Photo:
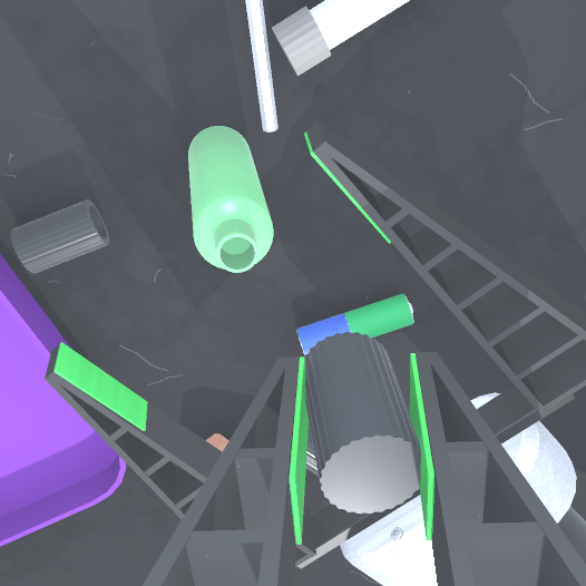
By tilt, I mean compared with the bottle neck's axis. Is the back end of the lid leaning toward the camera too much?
No
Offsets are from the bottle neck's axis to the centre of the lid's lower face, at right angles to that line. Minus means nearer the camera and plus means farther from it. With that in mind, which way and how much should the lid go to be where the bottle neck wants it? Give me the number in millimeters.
+3.0 mm
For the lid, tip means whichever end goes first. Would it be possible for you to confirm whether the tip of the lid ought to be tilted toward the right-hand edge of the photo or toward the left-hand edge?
It ought to be tilted toward the left-hand edge.
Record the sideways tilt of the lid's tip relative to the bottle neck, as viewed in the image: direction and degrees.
Right, 3°
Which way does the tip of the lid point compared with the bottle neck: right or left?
Right
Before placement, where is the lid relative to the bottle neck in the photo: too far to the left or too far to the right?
It's too far to the right.
